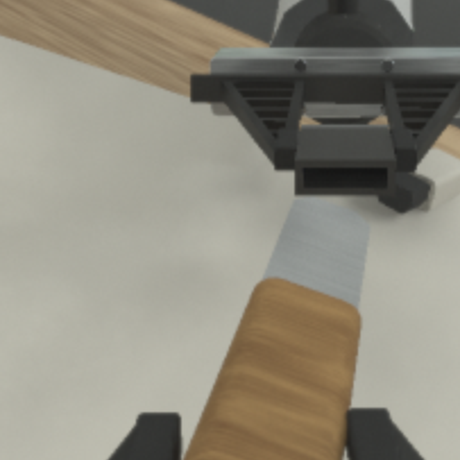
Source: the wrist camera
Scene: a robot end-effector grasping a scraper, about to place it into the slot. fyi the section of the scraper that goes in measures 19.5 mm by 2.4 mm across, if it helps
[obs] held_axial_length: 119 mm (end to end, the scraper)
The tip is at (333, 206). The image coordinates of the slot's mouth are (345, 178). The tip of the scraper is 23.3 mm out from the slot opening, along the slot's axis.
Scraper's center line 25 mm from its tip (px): (323, 244)
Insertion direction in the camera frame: [0.05, -0.31, 0.95]
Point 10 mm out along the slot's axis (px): (345, 188)
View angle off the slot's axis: 17°
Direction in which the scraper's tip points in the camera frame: [0.14, -0.33, 0.93]
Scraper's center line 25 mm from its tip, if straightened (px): (333, 241)
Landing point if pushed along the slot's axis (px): (334, 179)
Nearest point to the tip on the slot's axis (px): (345, 204)
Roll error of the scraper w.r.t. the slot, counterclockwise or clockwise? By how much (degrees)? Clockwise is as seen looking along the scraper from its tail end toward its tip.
18° clockwise
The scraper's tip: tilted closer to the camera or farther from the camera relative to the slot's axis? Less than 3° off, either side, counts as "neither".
neither
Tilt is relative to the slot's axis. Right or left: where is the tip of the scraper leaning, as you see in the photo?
right
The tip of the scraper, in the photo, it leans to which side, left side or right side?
right
